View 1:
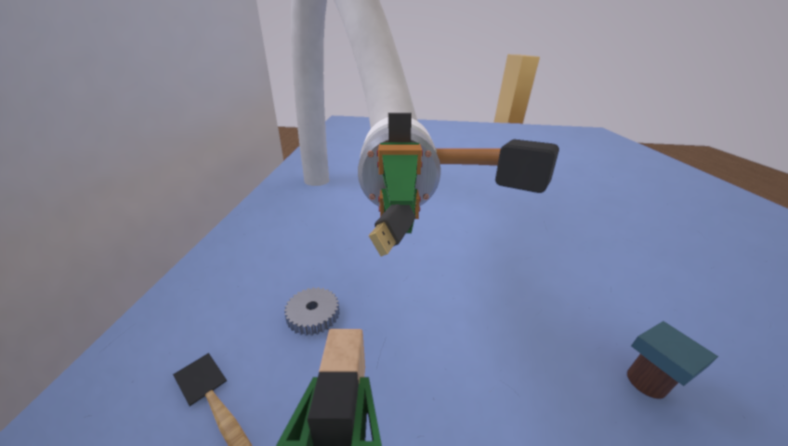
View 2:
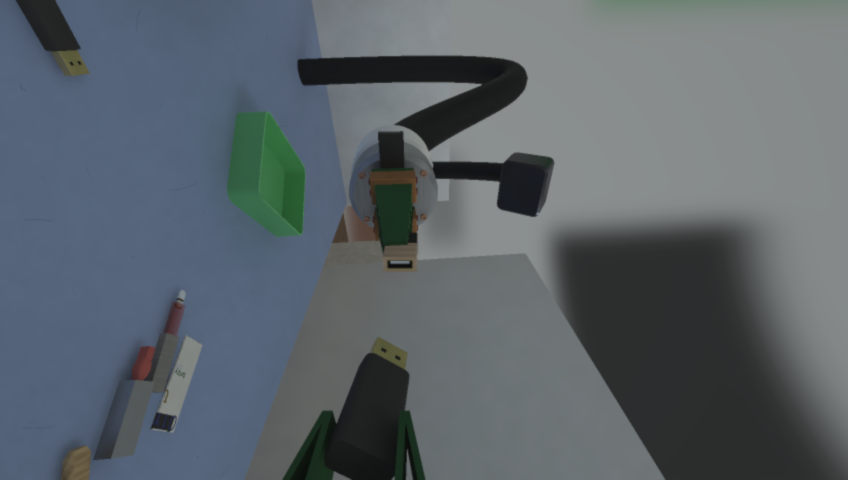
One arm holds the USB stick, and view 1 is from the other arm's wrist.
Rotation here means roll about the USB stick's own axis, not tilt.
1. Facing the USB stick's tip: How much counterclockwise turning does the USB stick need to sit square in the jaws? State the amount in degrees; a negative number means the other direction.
-31

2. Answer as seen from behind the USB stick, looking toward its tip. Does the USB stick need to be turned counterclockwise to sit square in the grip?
yes

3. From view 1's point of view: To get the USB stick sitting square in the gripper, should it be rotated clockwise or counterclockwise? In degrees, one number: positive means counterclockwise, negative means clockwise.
-31
